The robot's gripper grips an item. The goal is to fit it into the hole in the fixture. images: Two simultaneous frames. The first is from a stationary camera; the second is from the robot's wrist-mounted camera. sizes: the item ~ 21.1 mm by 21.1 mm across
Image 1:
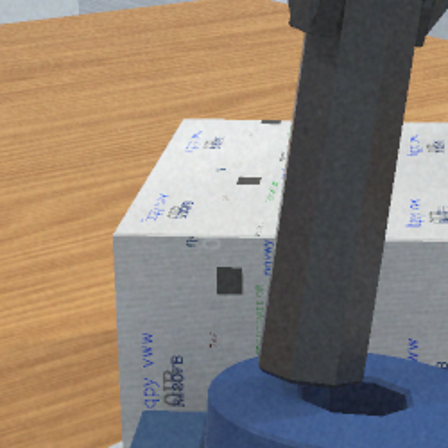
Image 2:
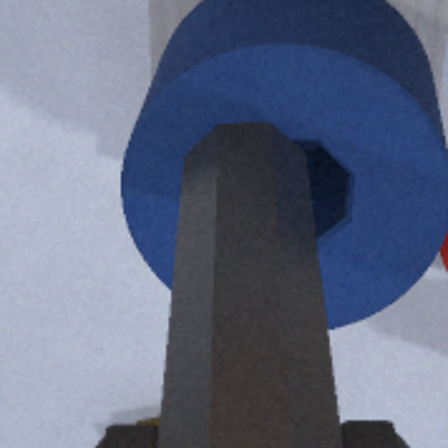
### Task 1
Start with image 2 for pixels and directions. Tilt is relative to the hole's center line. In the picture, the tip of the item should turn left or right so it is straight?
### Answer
right
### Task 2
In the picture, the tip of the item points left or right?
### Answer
left
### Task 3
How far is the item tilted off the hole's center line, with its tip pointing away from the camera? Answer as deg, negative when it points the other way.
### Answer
+0.6
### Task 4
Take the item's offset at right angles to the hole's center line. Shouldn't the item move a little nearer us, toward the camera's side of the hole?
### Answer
No
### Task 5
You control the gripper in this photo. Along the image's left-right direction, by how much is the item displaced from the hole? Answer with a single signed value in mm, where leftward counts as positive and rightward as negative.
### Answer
+8.1 mm
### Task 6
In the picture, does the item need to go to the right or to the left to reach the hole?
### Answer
It needs to go to the right.
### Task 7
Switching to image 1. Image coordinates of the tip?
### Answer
[309, 373]
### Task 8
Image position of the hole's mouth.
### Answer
[355, 394]
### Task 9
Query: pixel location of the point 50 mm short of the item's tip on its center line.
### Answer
[345, 129]
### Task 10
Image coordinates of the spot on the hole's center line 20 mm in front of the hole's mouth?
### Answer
[364, 300]
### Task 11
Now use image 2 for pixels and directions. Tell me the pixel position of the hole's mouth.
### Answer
[288, 195]
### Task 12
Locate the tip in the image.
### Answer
[245, 174]
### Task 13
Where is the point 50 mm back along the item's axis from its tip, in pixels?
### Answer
[248, 348]
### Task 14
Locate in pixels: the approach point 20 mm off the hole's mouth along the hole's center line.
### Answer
[283, 254]
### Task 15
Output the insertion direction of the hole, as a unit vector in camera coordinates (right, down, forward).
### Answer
[0.08, -0.48, 0.87]
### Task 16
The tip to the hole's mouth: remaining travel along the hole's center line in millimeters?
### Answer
4.1 mm
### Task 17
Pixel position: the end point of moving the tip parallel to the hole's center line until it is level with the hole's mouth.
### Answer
[247, 163]
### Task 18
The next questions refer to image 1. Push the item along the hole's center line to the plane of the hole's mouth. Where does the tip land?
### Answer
[307, 392]
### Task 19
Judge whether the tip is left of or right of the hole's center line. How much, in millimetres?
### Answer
Left, 9.7 mm
